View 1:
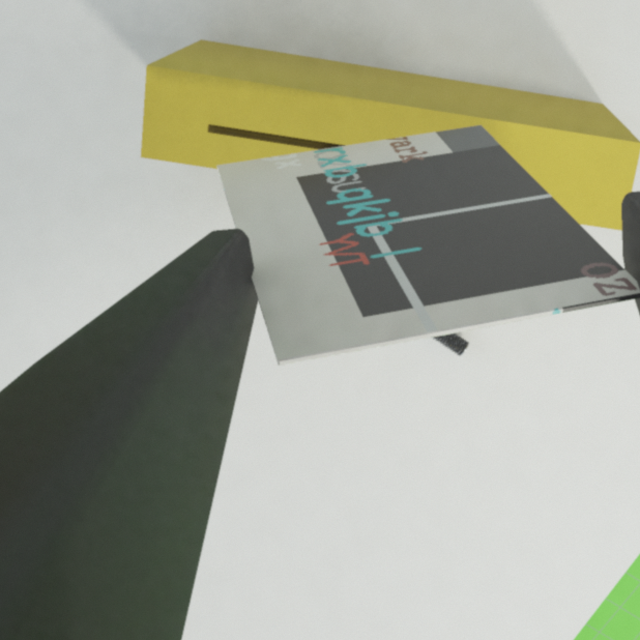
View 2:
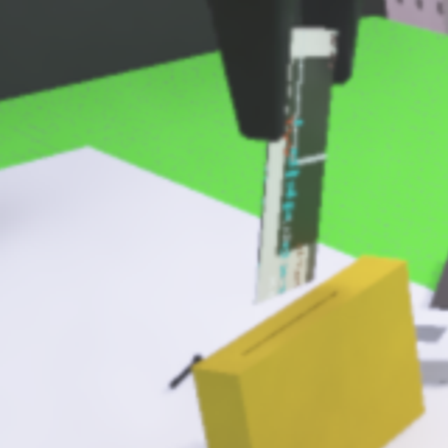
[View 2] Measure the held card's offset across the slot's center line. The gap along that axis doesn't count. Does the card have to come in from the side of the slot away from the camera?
Yes
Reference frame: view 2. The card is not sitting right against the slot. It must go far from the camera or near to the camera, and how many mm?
Near to the camera, by 4 mm.
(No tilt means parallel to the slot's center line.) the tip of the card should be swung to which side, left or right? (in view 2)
right
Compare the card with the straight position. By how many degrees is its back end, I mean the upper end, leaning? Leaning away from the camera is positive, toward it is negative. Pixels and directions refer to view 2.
+9°
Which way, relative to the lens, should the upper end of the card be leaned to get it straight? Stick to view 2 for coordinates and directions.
Toward the lens
